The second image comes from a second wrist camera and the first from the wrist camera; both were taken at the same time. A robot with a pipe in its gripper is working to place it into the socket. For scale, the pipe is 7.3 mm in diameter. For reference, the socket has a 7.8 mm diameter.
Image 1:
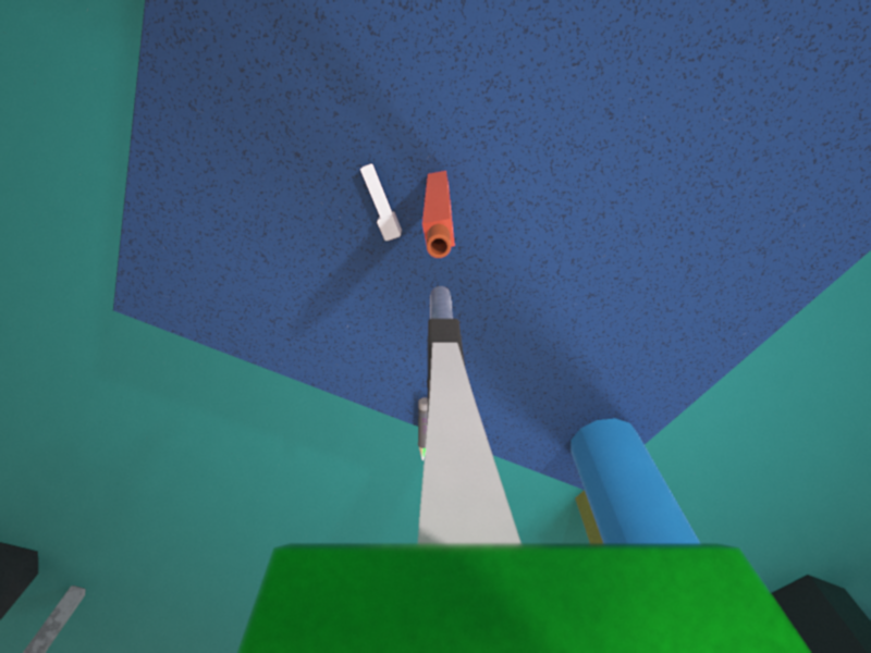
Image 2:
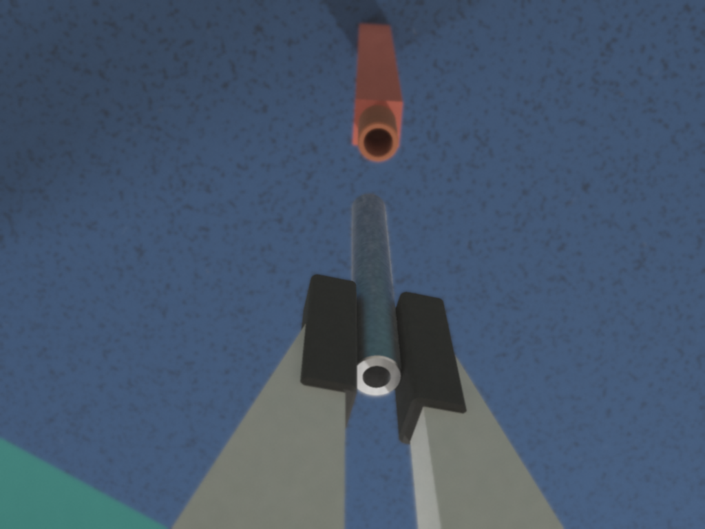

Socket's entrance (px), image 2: [378, 142]
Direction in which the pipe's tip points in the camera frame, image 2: [0.00, -0.50, 0.86]
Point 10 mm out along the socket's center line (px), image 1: [438, 255]
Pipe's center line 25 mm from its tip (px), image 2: [371, 269]
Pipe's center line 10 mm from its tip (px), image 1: [440, 308]
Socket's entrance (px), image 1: [438, 246]
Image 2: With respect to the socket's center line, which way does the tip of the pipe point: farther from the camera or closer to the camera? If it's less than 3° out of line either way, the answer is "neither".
neither
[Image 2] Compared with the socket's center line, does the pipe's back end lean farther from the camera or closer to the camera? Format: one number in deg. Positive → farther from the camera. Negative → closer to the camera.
1
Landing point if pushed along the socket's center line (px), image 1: [439, 252]
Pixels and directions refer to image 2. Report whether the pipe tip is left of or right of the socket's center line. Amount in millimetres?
3 mm left
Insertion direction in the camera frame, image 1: [0.02, -0.52, 0.85]
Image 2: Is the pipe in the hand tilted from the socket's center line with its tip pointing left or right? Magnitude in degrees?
1° left
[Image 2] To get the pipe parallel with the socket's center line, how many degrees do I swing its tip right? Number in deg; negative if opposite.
1
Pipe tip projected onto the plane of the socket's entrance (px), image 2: [368, 142]
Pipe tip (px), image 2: [368, 209]
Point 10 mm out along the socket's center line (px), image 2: [378, 155]
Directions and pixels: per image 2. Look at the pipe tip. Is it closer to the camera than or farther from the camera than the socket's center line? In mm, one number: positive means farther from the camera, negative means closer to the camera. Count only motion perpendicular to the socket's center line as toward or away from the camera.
0
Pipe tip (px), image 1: [440, 295]
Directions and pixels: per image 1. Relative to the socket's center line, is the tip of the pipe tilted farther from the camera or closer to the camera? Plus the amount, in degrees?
1° farther
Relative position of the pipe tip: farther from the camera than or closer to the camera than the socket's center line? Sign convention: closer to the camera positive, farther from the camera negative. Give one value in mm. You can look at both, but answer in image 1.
-3
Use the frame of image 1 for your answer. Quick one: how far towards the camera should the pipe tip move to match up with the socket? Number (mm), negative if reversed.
3
